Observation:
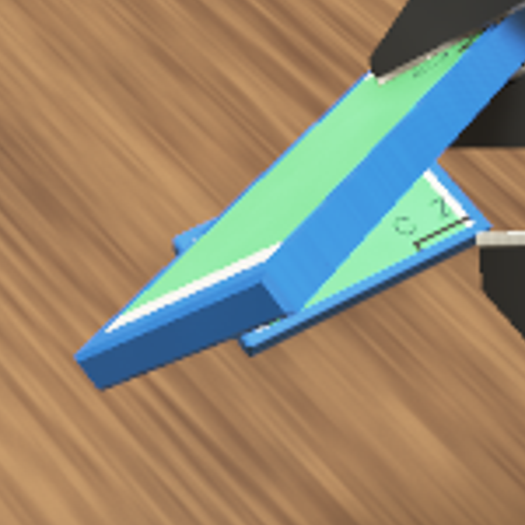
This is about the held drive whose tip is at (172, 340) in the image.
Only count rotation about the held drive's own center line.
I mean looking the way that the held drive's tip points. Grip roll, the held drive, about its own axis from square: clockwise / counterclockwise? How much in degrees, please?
2 degrees clockwise
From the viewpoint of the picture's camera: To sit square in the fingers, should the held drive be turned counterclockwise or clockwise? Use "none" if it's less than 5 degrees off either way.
none
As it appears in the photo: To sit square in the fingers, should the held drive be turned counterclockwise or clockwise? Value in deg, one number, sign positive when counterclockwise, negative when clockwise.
-2
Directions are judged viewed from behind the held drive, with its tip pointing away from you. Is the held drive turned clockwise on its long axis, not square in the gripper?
Yes
